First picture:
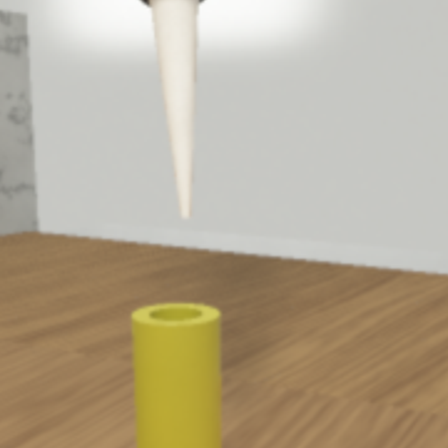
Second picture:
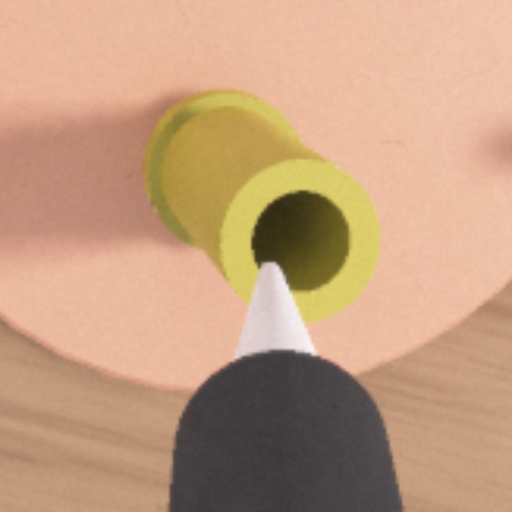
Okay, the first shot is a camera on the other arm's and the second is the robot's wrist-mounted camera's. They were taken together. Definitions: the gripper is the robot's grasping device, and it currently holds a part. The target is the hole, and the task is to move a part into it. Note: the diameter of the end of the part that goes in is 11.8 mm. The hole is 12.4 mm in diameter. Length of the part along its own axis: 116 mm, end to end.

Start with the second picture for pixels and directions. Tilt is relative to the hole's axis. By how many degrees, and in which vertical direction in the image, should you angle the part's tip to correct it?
4° down
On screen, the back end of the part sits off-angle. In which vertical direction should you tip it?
Up
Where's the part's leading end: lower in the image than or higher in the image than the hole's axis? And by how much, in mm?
Higher, 1.0 mm
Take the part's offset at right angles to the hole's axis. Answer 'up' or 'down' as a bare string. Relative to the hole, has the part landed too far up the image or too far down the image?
up
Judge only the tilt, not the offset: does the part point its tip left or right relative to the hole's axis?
Right
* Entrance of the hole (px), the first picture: (175, 313)
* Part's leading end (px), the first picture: (185, 217)
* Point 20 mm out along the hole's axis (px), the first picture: (173, 226)
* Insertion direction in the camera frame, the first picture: [0.02, 0.99, 0.16]
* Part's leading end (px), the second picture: (270, 272)
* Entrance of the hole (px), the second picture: (301, 241)
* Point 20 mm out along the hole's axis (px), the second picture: (338, 276)
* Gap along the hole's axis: 21.1 mm
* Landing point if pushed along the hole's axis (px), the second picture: (236, 235)
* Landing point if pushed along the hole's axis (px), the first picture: (187, 305)
